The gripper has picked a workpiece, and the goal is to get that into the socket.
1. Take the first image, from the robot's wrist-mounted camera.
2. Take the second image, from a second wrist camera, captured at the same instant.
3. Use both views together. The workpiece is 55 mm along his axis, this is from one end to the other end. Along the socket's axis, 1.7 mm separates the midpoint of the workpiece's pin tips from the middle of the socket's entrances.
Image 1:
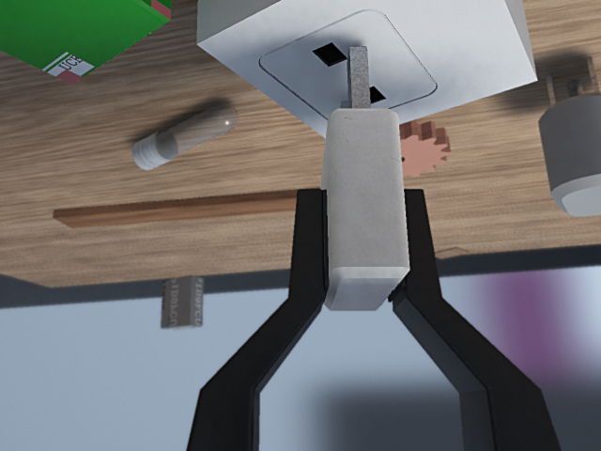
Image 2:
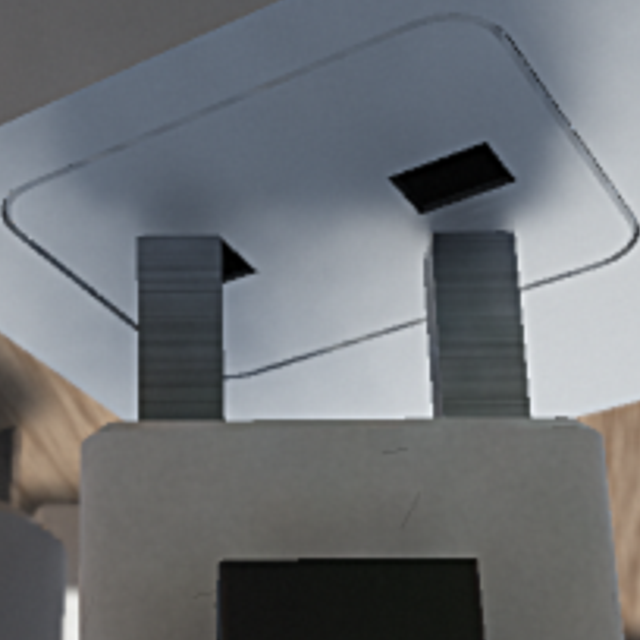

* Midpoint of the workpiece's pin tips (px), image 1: (351, 82)
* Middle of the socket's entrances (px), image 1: (352, 76)
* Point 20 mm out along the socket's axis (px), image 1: (356, 148)
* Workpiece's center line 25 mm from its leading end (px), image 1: (355, 171)
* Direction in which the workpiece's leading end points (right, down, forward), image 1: [0.00, -0.94, 0.33]
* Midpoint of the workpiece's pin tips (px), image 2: (322, 245)
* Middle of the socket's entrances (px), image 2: (319, 226)
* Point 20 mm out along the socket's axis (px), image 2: (319, 463)
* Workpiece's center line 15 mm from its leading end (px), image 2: (330, 419)
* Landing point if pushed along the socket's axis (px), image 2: (322, 225)
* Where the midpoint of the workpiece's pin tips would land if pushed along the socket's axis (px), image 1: (351, 76)
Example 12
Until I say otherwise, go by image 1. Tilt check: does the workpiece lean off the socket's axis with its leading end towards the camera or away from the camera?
Away
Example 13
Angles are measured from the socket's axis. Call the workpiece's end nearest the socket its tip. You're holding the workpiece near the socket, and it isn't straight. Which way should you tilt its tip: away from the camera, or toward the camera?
toward
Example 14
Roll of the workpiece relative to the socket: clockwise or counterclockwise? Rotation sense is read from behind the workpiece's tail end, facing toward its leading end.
Clockwise
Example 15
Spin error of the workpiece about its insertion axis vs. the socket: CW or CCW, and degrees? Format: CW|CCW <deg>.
CW 34.2
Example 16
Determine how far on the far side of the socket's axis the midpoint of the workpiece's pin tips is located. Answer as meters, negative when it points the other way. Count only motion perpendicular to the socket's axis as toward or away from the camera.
0.000
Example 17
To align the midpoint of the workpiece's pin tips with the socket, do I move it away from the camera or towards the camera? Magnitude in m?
0.000 m
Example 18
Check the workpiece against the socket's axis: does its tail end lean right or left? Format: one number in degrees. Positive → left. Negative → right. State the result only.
1.2
